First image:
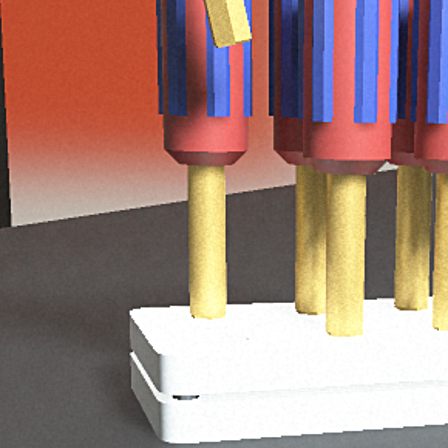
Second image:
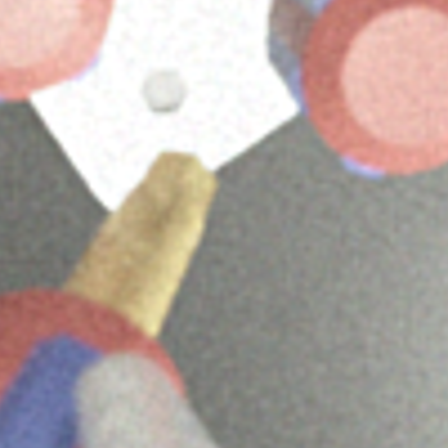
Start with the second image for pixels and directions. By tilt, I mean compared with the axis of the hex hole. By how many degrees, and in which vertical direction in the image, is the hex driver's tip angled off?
7.0° up

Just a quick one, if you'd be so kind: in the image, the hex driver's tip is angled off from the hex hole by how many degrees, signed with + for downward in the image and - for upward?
-7.0°

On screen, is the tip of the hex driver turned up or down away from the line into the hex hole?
up

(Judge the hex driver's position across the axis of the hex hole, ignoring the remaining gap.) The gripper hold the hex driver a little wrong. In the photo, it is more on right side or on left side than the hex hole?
Right side

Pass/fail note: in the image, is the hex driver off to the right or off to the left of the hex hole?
Off to the right

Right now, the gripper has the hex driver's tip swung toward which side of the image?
Right

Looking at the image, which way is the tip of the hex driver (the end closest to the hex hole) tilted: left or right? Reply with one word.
right
